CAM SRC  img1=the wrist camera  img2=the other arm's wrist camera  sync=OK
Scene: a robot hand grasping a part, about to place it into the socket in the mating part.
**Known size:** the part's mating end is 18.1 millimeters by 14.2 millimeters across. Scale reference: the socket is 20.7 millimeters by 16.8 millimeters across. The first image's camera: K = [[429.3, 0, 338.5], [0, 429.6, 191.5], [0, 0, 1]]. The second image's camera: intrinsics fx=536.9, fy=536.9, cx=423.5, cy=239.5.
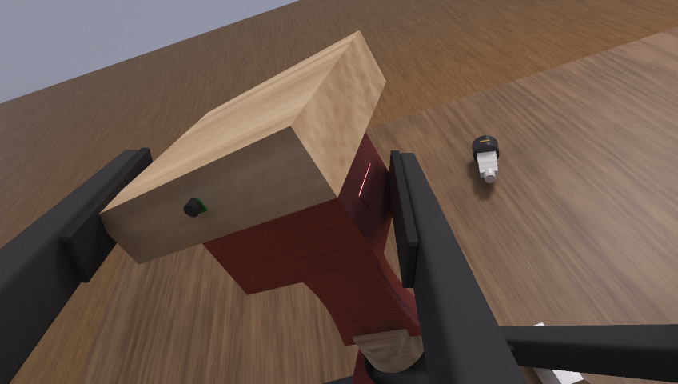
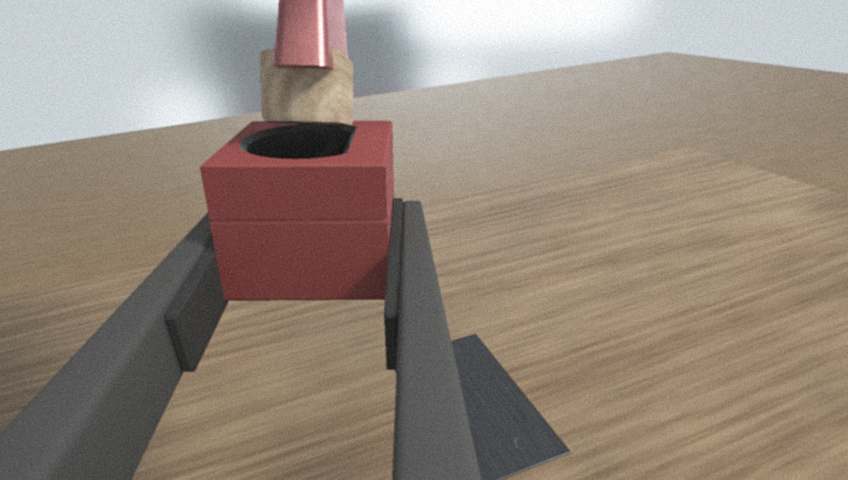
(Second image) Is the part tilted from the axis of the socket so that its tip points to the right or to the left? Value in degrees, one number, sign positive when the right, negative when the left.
-4
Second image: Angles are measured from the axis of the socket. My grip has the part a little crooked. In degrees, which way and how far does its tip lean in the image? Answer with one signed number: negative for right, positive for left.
4°
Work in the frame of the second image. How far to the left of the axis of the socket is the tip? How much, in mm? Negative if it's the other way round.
-1.6
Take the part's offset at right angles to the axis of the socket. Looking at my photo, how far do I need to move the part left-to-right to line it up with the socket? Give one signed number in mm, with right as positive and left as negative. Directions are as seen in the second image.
-1.6 mm
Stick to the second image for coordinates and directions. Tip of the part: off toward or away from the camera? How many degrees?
Toward, 15°
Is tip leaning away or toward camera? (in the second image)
toward
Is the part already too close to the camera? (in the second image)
No
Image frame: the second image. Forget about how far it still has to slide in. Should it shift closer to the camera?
Yes
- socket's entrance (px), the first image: [403, 354]
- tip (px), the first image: [397, 345]
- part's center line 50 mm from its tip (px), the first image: [303, 212]
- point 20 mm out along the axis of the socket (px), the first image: [389, 308]
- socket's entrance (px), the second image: [308, 139]
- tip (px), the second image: [317, 123]
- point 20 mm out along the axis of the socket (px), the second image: [296, 11]
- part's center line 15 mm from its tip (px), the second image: [315, 29]
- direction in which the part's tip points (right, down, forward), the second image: [-0.02, 0.98, 0.18]
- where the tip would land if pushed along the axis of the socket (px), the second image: [318, 137]
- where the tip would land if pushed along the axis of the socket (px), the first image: [399, 350]
